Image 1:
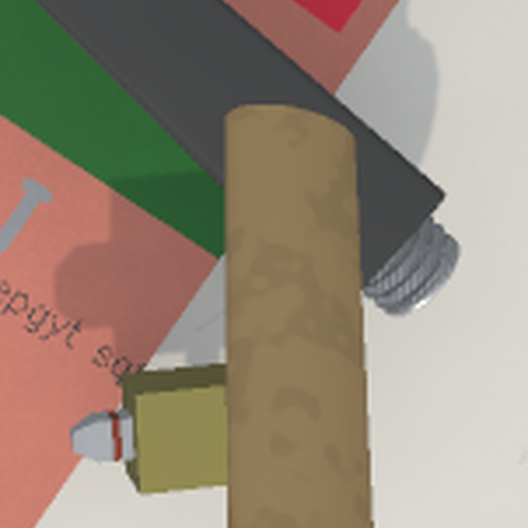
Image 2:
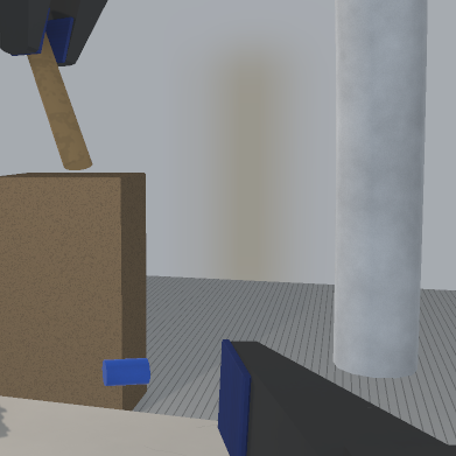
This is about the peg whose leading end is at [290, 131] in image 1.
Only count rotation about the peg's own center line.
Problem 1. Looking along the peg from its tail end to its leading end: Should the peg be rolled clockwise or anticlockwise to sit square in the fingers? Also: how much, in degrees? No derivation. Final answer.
Anticlockwise, 21.0°
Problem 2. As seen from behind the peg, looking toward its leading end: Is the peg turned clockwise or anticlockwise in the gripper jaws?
Clockwise
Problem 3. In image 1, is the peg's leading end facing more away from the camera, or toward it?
Away
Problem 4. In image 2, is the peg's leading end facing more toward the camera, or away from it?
Toward
